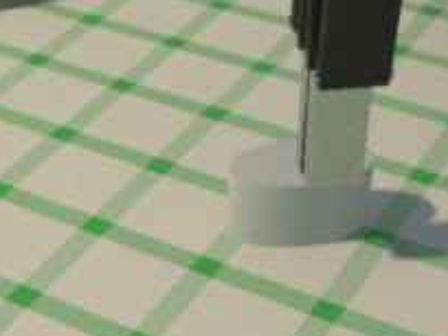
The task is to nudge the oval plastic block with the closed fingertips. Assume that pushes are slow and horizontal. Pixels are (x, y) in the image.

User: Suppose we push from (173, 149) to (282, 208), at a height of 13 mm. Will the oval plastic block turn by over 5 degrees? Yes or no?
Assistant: Yes
